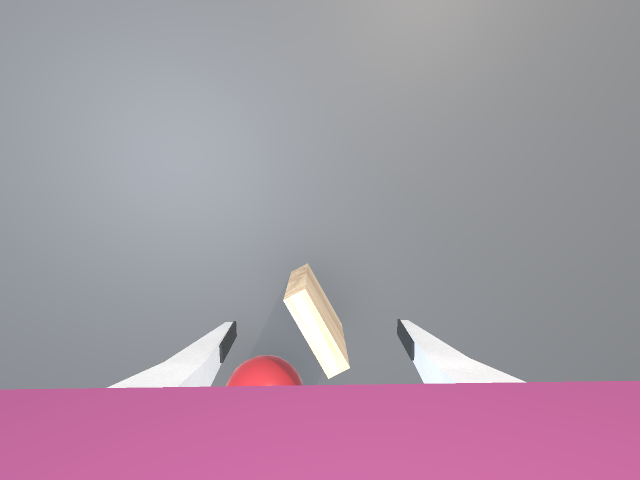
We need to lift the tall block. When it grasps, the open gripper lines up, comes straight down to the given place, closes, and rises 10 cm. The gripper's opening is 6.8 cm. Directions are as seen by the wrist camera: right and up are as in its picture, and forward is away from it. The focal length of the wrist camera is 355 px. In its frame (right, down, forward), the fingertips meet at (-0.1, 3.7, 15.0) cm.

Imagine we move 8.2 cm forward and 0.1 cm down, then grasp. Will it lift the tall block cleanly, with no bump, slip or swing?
Yes
